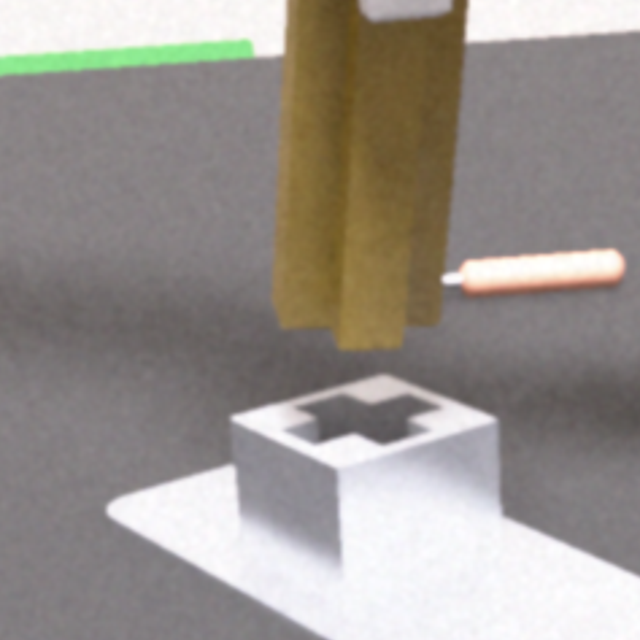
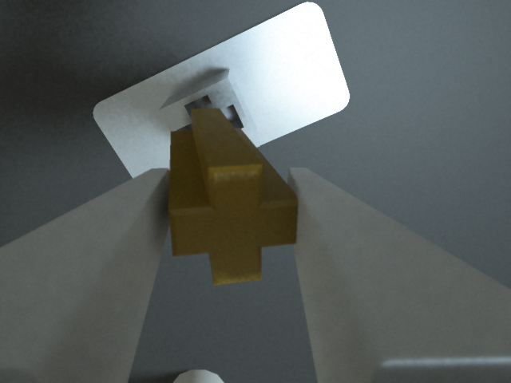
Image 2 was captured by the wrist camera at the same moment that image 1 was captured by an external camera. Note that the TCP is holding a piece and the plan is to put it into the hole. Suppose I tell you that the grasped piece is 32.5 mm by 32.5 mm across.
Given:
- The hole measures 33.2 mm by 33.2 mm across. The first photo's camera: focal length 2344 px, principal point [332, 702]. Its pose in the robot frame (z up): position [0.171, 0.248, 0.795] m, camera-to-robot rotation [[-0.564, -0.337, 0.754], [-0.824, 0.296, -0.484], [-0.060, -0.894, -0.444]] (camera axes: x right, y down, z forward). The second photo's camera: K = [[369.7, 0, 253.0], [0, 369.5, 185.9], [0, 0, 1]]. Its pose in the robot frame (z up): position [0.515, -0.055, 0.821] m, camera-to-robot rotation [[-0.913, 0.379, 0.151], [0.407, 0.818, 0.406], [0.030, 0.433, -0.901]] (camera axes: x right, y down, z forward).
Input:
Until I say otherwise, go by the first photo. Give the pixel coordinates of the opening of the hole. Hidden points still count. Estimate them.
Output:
[362, 418]
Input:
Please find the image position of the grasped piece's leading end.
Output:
[355, 316]
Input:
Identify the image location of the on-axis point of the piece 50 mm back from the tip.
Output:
[371, 78]
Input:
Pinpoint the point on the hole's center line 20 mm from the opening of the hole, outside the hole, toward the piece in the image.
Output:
[357, 325]
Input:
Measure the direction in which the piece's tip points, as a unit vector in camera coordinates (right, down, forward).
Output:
[-0.06, 0.82, 0.57]
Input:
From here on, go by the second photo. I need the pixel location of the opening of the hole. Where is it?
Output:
[210, 128]
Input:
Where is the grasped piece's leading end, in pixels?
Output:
[206, 142]
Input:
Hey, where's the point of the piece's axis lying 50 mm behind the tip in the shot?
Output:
[218, 175]
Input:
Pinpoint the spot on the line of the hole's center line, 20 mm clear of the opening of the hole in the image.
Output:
[207, 140]
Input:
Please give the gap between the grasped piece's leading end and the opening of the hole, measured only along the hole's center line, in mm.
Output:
21.9 mm
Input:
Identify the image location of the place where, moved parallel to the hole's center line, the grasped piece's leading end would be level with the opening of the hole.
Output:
[210, 129]
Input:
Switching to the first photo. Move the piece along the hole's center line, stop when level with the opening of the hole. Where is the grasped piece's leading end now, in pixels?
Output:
[361, 418]
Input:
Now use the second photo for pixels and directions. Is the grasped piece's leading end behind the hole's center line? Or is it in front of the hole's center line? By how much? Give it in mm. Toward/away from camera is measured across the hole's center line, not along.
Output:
Behind, 0.3 mm
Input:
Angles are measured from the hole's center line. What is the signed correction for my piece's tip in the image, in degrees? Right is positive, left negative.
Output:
8°
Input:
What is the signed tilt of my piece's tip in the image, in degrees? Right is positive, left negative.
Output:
-8°
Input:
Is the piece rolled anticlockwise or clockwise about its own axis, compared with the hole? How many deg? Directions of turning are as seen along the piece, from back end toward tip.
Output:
Clockwise, 25°
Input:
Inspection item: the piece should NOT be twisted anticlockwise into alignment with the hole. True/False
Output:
False
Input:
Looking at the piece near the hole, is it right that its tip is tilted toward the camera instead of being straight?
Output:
No
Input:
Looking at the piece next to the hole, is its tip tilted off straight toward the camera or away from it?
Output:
Its tip is tilted off away from the camera.
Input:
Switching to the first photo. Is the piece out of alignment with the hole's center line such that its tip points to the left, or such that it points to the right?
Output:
Left
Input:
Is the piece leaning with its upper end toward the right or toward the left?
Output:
Its upper end is leaning toward the right.
